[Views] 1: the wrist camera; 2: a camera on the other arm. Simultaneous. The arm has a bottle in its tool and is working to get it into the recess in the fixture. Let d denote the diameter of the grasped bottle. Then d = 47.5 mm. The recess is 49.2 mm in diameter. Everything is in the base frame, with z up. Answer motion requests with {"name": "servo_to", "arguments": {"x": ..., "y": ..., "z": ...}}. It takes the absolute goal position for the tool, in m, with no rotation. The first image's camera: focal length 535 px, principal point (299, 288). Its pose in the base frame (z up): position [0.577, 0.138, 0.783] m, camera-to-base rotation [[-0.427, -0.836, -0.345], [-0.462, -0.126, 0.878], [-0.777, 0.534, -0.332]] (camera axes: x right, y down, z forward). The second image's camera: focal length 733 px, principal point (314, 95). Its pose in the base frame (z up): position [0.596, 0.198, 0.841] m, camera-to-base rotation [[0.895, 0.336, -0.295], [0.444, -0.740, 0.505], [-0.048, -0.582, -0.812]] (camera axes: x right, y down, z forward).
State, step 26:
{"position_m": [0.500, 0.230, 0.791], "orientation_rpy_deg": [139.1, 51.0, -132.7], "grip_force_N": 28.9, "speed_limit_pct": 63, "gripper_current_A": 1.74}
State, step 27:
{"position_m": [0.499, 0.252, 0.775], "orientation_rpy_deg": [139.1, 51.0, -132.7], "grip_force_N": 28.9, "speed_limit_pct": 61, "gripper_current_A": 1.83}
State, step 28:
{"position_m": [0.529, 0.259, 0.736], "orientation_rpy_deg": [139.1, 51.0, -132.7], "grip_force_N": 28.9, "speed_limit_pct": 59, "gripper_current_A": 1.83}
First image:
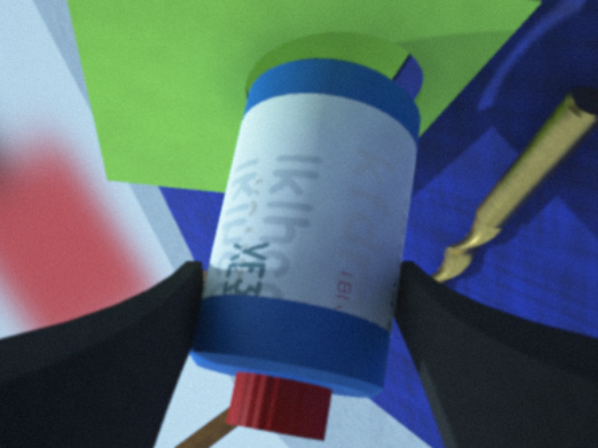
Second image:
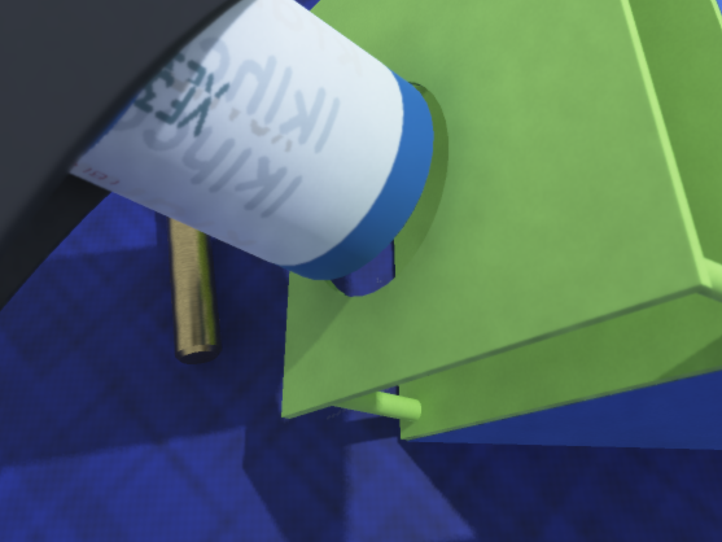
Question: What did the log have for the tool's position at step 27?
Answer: [0.499, 0.252, 0.775]
